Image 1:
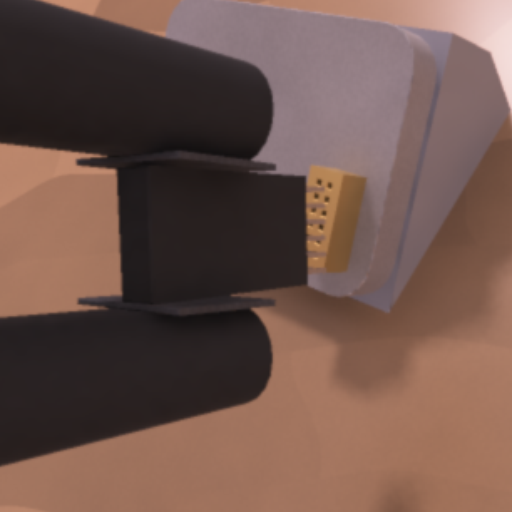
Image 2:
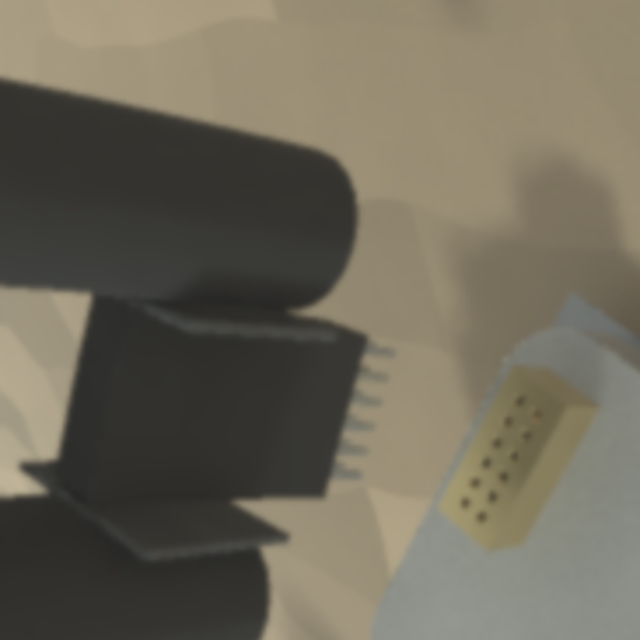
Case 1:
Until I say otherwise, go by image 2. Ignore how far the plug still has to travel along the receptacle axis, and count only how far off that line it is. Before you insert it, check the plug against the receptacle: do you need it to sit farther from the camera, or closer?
Closer
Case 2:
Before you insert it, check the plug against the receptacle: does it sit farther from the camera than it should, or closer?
Farther
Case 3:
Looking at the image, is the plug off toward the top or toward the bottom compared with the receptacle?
It's off toward the top of the image.
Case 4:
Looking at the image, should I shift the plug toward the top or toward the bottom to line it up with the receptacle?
Shift it toward the bottom of the image.
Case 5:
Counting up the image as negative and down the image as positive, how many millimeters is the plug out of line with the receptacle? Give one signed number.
-5.4 mm
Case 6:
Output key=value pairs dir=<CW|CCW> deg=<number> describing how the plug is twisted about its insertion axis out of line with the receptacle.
dir=CCW deg=15
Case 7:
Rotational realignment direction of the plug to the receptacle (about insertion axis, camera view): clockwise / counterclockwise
clockwise
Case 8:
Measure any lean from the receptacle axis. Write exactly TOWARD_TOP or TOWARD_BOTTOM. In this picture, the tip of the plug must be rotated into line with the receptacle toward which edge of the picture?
TOWARD_TOP
